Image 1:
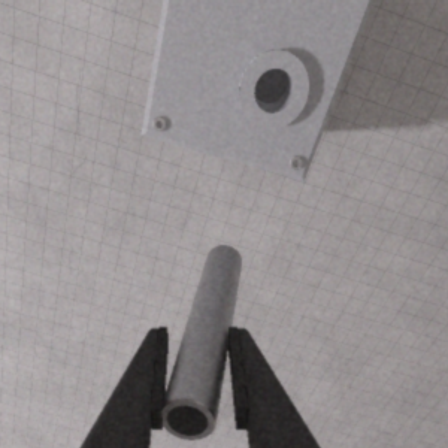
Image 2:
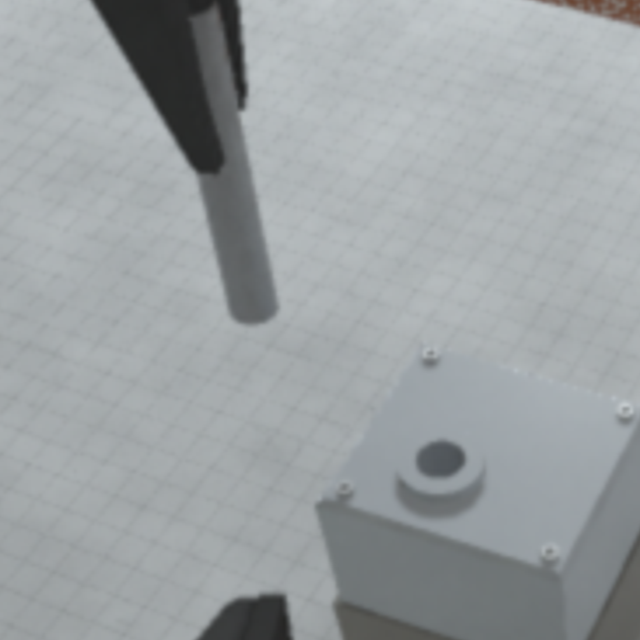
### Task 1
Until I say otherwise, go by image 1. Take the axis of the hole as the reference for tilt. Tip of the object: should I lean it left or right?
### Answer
Left.
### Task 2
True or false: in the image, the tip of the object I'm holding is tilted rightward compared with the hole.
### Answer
True
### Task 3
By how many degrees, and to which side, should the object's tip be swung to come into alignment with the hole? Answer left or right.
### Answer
5.4 degrees, left
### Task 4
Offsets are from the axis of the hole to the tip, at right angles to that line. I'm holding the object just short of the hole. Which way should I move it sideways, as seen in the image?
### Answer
Right.
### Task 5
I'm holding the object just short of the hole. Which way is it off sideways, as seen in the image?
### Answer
Left.
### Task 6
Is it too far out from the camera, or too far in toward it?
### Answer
Too far out from the camera, 38.8 mm.
